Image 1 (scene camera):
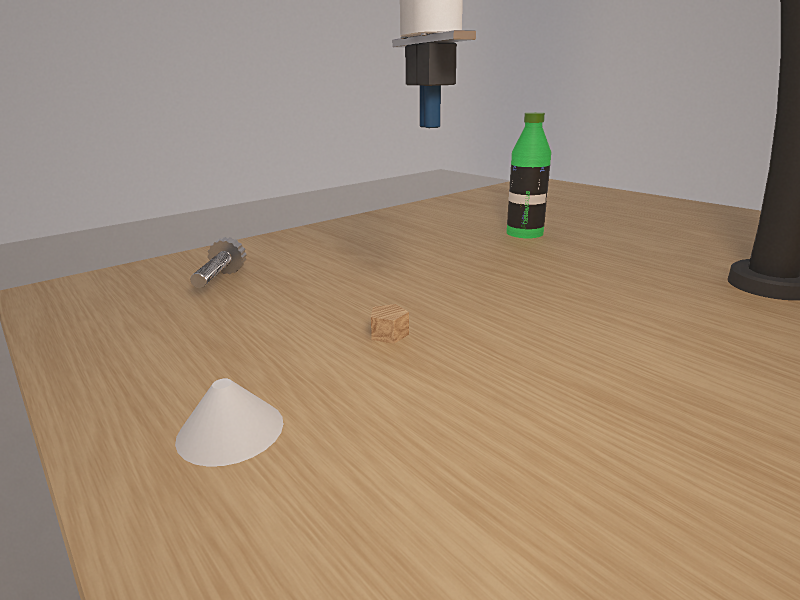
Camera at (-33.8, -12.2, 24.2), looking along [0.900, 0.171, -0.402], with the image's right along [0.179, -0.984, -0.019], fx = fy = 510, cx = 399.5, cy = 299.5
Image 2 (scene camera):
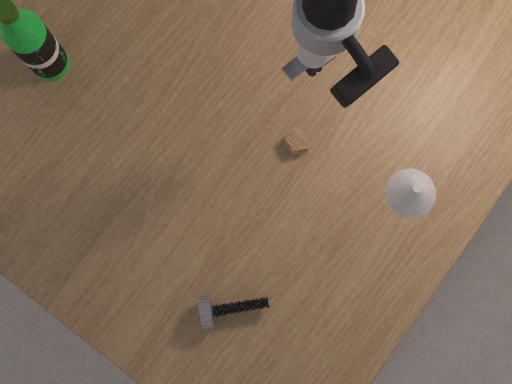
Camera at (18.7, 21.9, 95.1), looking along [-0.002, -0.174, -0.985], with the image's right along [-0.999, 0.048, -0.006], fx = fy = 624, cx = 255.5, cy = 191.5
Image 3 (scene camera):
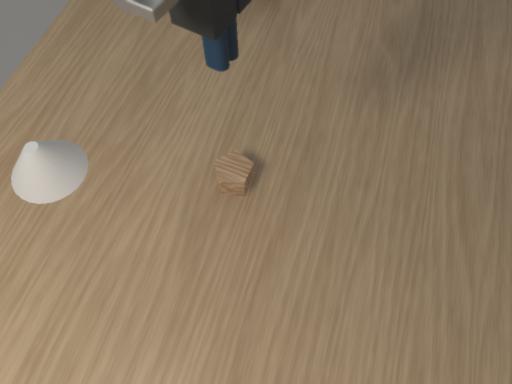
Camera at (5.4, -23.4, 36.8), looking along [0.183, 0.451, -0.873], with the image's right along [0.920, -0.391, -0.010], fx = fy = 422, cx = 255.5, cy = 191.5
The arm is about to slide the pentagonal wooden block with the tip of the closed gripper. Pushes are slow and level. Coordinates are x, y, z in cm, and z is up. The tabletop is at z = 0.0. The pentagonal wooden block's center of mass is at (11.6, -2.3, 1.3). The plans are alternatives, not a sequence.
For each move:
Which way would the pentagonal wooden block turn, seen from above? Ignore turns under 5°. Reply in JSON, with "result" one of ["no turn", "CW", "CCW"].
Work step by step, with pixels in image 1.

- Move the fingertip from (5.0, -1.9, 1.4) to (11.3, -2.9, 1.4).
Center of mass: (388, 323)
Path: (369, 353) to (393, 324)
Looking along the push, its line passes 0.6 cm right of the center of mass.
Pushing on the right turns it counterclockwise.
Answer: {"result": "CCW"}

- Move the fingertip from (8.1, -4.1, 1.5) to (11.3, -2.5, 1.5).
Center of mass: (388, 323)
Path: (399, 338) to (389, 322)
The line of the push goes through the center of mass.
That leaves almost no lever to turn it.
Answer: {"result": "no turn"}

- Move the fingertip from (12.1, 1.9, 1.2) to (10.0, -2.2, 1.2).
Center of mass: (388, 323)
Path: (349, 318) to (384, 331)
Looking along the push, its line passes 1.5 cm right of the center of mass.
Pushing on the right turns it counterclockwise.
Answer: {"result": "CCW"}

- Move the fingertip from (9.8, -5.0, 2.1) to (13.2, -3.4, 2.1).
Center of mass: (388, 323)
Path: (411, 325) to (401, 310)
Looking along the push, its line passes 1.6 cm right of the center of mass.
Pushing on the right turns it counterclockwise.
Answer: {"result": "CCW"}

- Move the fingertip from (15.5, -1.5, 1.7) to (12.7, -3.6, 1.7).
Center of mass: (388, 323)
Path: (387, 303) to (402, 316)
Looking along the push, its line passes 1.6 cm left of the center of mass.
Pushing on the left turns it clockwise.
Answer: {"result": "CW"}
